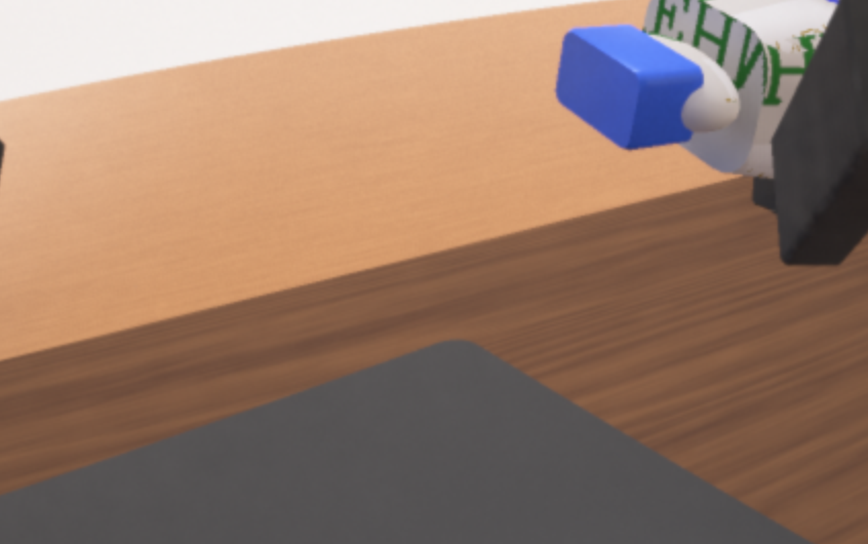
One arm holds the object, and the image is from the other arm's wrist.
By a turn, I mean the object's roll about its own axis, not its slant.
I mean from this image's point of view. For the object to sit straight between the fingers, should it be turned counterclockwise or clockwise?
Counterclockwise
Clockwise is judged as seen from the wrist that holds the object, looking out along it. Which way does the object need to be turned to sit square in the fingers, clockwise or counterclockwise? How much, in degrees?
Clockwise, 12°
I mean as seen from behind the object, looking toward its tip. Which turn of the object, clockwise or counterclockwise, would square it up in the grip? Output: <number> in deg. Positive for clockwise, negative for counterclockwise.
12
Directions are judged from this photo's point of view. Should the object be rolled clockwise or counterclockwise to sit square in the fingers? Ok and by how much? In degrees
Counterclockwise, 12°
